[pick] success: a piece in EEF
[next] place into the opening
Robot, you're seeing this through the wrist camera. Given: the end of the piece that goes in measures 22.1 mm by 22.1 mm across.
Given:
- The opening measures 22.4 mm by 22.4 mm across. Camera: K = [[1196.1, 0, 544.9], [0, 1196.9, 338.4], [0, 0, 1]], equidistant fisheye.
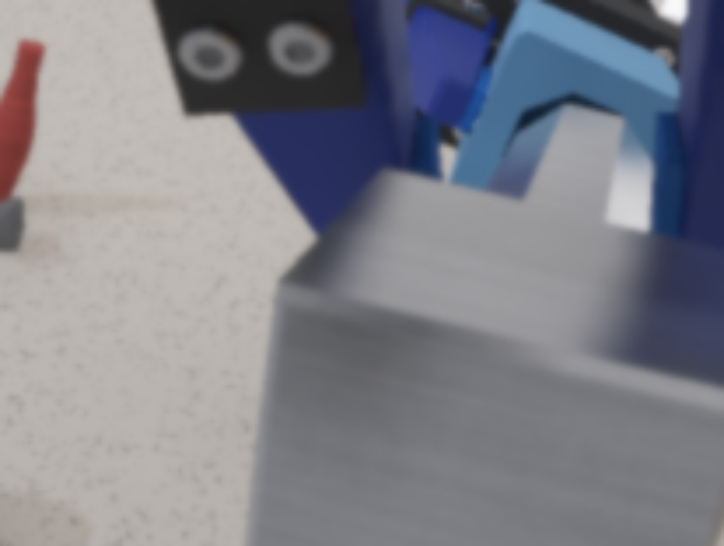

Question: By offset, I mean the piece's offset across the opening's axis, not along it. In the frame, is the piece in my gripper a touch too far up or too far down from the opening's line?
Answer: up

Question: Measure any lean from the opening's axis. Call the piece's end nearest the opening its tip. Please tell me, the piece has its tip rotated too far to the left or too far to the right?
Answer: Too far to the right.
